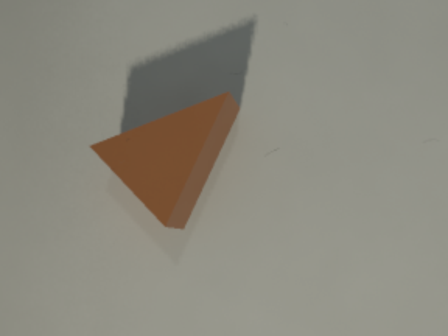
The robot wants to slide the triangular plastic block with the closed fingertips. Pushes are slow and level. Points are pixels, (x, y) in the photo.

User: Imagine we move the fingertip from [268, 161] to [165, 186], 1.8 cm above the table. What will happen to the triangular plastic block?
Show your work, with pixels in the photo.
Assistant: In the photo, it goes mostly left.
The center of mass is at [171, 159].
The push's line passes below the center of mass.
Pushing left, below the center of mass, turns it clockwise.
Answer: It slides, and turns clockwise by about 30° (seen from above).
